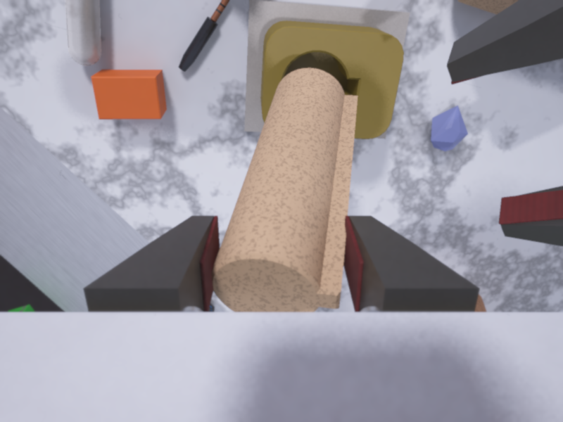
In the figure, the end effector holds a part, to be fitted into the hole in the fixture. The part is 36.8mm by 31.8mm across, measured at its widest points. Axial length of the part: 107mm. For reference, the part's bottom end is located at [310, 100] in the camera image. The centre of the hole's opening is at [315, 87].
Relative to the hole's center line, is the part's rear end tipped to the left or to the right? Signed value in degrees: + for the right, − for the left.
-13
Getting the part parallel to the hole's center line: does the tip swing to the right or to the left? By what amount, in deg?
13 degrees left
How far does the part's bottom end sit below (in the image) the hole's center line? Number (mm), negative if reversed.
1
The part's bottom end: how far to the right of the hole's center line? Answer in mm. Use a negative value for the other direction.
-5
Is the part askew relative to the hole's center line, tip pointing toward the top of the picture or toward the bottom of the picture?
up
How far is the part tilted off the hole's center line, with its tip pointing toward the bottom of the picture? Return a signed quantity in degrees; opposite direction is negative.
-15
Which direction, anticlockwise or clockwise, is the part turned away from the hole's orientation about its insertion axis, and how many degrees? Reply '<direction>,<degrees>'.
anticlockwise,5
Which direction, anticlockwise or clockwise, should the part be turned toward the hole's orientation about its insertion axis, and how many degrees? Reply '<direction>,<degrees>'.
clockwise,5
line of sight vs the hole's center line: 15 degrees
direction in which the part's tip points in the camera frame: [0.17, -0.68, 0.71]
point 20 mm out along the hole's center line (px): [321, 96]
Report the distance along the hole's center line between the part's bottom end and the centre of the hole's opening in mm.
Can't tell exactly from nearly end-on: about 13 to 36 mm. A look from the side would settle it.
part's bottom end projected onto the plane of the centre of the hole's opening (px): [304, 88]
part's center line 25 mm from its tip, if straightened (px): [317, 115]
